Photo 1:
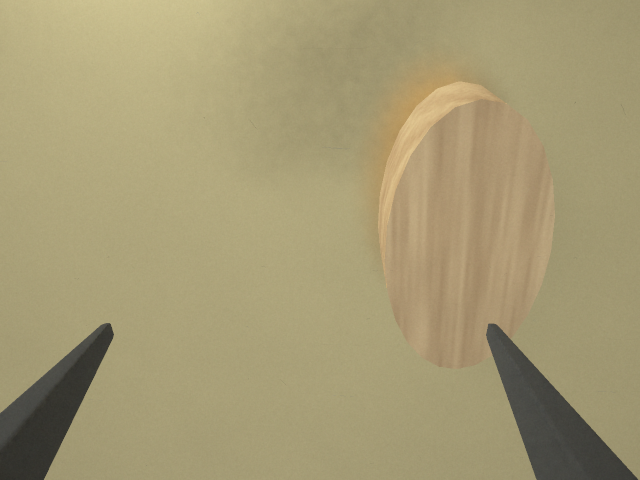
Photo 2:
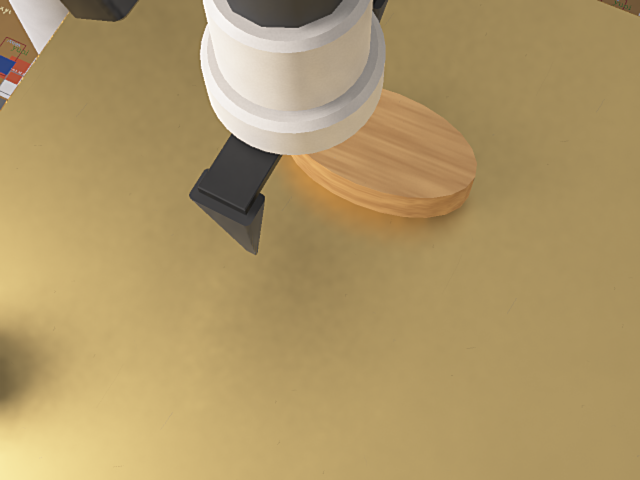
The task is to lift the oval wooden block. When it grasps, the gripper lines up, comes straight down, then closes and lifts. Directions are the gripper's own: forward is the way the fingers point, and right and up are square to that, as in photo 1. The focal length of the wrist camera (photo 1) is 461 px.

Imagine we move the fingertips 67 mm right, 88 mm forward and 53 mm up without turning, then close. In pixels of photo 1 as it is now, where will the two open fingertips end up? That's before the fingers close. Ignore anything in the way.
(339, 79) and (616, 75)

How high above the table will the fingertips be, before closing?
8 mm

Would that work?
No
